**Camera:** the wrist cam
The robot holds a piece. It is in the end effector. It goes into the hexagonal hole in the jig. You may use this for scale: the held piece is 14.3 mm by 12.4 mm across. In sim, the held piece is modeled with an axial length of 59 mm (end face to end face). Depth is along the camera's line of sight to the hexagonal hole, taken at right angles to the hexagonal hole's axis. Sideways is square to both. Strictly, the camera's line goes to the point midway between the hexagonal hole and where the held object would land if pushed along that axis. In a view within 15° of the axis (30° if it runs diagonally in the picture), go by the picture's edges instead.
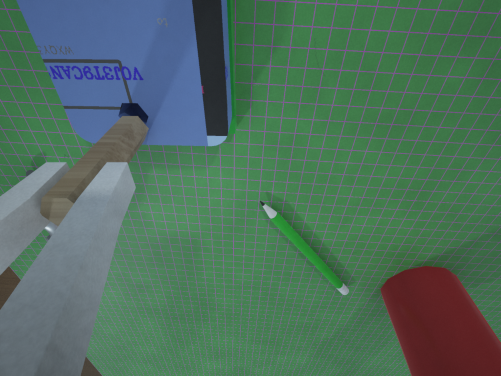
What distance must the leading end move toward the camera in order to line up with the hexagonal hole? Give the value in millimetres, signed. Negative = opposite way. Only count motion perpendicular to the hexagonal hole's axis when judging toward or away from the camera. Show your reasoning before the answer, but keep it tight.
Leading end at (133, 128), hexagonal hole at (133, 116)
Gap along the axis ≈ 2.8 mm
Pushed straight in, it lands at (136, 126)
Its miss has a component of 5.5 px away from the camera
Scale that way ≈ 1.74 px/mm
Offset = 5.5 / 1.74 = 3.2 mm
=> 3.2

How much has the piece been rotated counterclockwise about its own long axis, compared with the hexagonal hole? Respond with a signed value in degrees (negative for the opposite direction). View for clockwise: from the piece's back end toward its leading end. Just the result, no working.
0

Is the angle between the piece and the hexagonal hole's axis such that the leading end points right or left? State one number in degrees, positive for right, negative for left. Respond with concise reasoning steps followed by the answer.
Leading end at (133, 128)
50 mm back along its center line: (79, 195)
If it were straight, that would be at (72, 194)
The difference has a component of 5.9 px right
At about 3.46 px/mm, that's 5.9 / 3.46 = 1.7 mm
Its back end leans asin(1.7 / 50) = 2° that way, so its leading end points left
=> -2

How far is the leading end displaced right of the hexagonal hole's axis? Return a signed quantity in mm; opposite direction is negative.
3.8

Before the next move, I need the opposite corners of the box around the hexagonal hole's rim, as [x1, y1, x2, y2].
[118, 102, 148, 128]

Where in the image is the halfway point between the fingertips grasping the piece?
(92, 175)

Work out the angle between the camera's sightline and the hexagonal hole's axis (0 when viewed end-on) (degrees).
34°

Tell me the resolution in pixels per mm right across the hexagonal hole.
2.4

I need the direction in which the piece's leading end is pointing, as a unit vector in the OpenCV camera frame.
[0.00, -0.61, 0.79]
